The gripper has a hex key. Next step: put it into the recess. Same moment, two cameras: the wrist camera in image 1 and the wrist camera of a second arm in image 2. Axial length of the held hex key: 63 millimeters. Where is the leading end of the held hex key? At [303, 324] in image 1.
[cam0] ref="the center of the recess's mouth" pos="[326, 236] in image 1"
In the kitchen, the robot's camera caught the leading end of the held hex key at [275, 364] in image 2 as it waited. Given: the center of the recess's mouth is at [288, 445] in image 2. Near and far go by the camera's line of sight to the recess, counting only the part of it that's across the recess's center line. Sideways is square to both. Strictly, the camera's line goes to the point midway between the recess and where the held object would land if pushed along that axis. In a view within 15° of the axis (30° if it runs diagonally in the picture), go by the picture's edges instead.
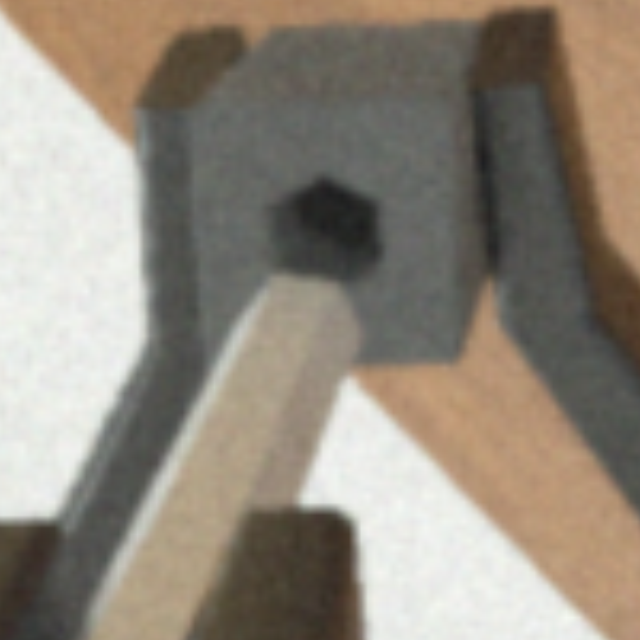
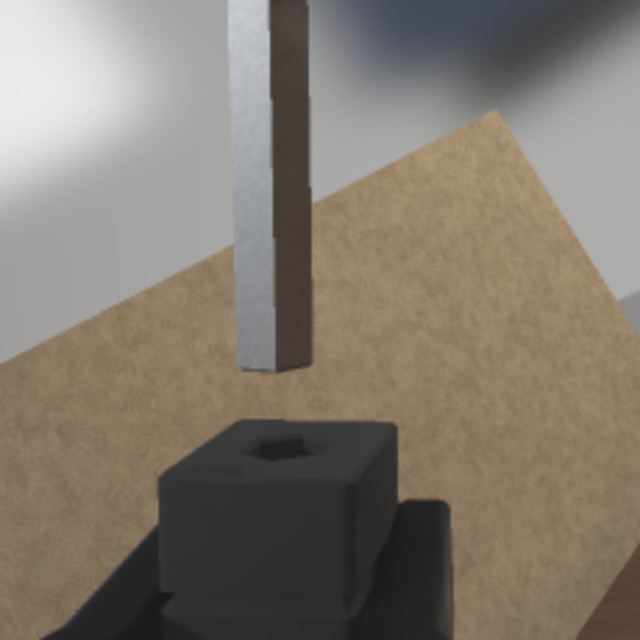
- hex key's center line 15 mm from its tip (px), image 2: [271, 187]
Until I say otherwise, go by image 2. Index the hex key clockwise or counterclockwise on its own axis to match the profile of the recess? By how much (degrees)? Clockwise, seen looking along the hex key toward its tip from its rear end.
20° clockwise
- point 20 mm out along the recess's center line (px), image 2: [285, 218]
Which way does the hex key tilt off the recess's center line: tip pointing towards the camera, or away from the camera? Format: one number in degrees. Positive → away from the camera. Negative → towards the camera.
3
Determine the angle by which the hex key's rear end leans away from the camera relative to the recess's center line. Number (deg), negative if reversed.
-3
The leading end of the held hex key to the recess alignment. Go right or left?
right
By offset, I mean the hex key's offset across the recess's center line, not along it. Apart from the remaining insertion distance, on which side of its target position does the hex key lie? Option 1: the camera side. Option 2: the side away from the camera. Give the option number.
1
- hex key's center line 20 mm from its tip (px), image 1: [230, 488]
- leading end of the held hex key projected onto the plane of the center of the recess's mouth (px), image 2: [276, 455]
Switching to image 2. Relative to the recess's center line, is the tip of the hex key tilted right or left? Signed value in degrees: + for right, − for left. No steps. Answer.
0
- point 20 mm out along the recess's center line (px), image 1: [257, 356]
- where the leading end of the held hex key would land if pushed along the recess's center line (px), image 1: [327, 279]
